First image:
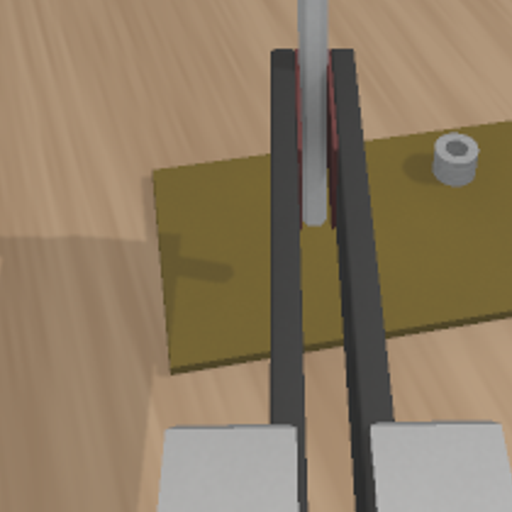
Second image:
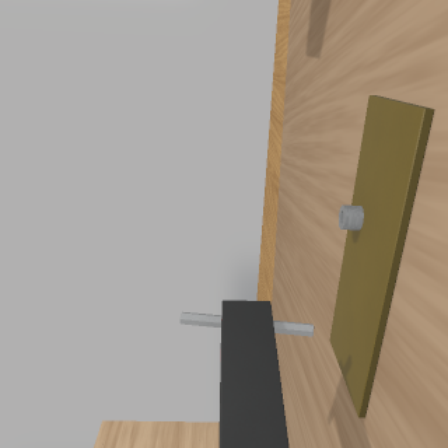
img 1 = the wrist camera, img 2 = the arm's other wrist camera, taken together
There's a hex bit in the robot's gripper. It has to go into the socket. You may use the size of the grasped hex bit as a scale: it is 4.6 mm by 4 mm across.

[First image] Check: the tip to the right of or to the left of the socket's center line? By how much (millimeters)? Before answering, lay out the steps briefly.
Tip at (313, 219), socket at (456, 148)
Gap along the axis ≈ 10.3 mm
Pushed straight in, it lands at (313, 257)
Its miss has a component of 134.1 px left
Scale that way ≈ 5.19 px/mm
Offset = 134.1 / 5.19 = 25.8 mm
Answer: left, 25.8 mm
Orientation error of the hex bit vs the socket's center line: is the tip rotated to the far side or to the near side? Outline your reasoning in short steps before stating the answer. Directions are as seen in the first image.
If it were straight, the hex bit would be seen about 41° from end-on
It's seen about 48° from end-on
Its back end leans 48 - 41 = 7° to the far side, so its tip points to the near side
Answer: near side
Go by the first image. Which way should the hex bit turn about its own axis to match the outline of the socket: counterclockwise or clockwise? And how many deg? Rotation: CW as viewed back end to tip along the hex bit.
Can't tell exactly from this view: somewhere between 13 deg clockwise and 23 deg counterclockwise. A closer look or another angle would help.
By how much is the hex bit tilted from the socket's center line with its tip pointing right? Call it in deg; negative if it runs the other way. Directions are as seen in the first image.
+1
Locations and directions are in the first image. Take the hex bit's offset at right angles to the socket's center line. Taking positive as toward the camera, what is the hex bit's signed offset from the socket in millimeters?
+31.7 mm
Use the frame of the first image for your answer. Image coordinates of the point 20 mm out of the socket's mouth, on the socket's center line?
(466, 73)
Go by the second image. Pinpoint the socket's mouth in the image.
(341, 217)
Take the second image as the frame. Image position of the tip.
(313, 330)
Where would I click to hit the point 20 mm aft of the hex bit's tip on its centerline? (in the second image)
(256, 325)
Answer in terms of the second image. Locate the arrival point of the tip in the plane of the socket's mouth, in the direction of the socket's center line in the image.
(342, 331)
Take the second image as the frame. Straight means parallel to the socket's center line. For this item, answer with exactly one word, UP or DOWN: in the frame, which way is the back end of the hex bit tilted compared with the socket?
UP
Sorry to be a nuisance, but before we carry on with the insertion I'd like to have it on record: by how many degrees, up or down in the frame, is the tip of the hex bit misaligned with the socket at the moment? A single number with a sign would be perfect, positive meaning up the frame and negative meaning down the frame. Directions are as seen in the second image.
-3°
